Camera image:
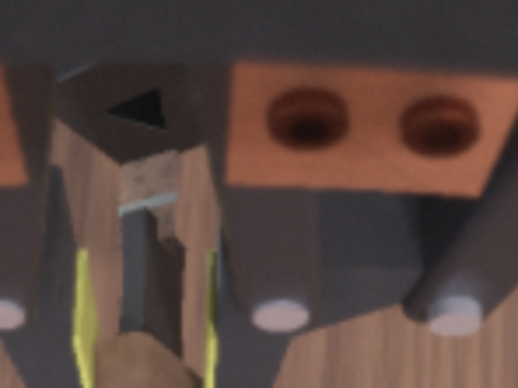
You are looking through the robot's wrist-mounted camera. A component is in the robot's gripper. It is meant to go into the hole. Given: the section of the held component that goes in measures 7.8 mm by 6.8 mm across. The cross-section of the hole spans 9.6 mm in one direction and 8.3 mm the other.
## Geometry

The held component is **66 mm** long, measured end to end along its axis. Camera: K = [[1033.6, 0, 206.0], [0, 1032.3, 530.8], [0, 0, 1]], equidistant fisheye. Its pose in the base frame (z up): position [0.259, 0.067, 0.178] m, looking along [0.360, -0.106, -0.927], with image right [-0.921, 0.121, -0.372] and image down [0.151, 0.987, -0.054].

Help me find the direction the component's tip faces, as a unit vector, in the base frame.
[-0.06, -0.98, -0.19]
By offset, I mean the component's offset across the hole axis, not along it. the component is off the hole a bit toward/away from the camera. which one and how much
toward, 3 mm
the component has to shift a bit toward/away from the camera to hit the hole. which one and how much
away, 3 mm
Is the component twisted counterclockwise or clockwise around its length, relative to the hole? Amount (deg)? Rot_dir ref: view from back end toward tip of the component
clockwise, 8.4°
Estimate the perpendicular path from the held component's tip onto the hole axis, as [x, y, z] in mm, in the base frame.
[3.6, 0.2, -1.9]
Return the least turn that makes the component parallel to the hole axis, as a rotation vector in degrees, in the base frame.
[0, 0, 0]
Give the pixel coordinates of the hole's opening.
(141, 110)
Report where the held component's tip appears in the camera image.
(157, 166)
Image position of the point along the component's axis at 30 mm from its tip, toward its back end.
(150, 383)
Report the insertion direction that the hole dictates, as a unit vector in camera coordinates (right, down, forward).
[0.01, -0.97, 0.26]
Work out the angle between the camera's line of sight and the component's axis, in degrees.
54.8°
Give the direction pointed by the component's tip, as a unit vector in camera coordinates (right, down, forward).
[0.01, -0.97, 0.26]
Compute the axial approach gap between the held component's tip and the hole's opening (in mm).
11 mm
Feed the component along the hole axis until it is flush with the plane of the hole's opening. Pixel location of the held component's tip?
(160, 96)
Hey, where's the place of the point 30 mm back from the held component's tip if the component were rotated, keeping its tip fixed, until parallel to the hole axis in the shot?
(150, 383)
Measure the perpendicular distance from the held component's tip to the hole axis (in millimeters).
4 mm
